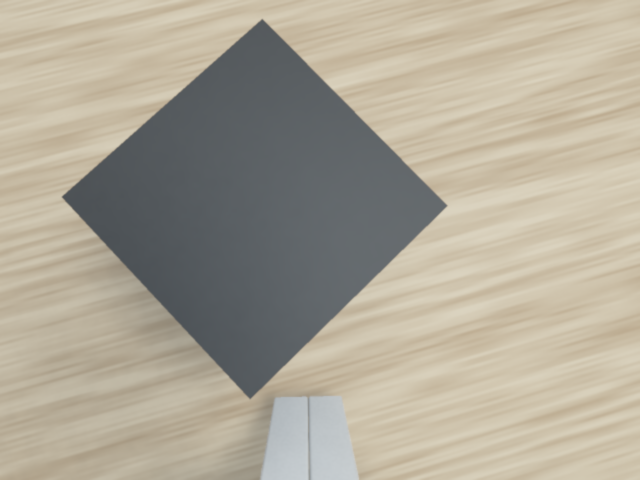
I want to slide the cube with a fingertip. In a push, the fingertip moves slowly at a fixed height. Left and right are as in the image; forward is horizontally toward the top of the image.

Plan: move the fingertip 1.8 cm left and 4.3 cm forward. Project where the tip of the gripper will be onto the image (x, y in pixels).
(244, 263)

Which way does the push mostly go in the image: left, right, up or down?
up

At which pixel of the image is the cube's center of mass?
(267, 220)

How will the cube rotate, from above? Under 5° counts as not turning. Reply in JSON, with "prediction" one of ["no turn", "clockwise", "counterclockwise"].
{"prediction": "clockwise"}
